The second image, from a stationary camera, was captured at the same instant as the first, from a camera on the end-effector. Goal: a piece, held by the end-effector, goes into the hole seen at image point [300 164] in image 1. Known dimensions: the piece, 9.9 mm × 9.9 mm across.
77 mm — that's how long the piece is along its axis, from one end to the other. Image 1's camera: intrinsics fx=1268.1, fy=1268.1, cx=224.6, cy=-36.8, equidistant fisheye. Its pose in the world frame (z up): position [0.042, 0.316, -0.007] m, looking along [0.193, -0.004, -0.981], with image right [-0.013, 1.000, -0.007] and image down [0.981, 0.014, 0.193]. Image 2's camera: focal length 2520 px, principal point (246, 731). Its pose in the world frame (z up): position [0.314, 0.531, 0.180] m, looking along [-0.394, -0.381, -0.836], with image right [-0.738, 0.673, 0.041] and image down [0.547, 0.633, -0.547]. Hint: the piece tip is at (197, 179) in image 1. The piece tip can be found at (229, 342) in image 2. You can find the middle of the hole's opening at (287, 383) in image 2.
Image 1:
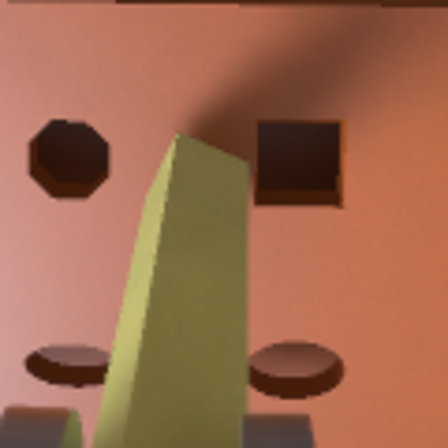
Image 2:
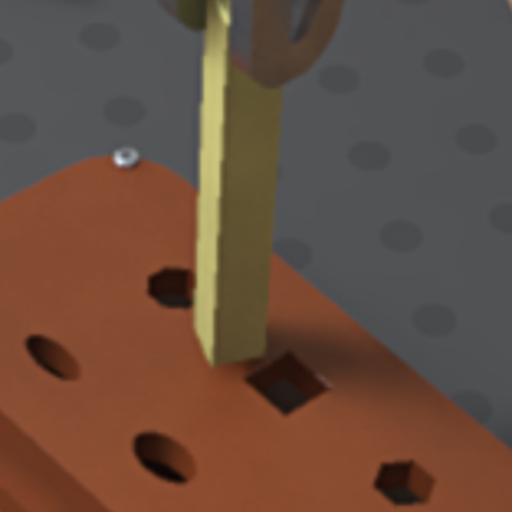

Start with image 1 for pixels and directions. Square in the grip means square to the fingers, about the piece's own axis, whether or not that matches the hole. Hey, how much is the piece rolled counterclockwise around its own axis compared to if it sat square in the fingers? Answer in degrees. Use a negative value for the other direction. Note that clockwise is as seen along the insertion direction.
-24
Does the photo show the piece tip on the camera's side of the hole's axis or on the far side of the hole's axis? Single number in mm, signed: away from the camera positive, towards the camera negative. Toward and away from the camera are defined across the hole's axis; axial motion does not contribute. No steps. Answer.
1.2
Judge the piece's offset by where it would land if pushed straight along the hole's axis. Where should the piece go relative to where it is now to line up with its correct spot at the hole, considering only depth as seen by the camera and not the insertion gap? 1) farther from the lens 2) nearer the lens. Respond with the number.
2
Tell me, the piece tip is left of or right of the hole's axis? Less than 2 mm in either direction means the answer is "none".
left
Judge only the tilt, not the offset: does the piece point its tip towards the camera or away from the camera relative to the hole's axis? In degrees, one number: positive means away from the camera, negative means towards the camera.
-4
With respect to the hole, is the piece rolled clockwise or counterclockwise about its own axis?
clockwise
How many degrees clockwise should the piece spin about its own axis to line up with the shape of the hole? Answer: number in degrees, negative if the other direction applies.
-24
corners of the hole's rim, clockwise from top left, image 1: (258, 121), (345, 122), (342, 205), (256, 205)
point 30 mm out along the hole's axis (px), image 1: (315, 240)
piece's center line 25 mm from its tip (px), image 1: (188, 257)
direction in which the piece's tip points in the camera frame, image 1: [0.02, -0.18, 0.98]
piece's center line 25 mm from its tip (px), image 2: (234, 242)
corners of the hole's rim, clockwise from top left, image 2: (243, 378), (288, 351), (331, 387), (286, 415)
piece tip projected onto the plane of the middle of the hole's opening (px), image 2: (229, 345)
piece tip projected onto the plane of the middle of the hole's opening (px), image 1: (197, 178)
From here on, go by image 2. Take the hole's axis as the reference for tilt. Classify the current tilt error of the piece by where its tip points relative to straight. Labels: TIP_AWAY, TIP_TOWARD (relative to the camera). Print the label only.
TIP_AWAY
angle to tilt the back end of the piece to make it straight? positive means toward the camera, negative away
-2°
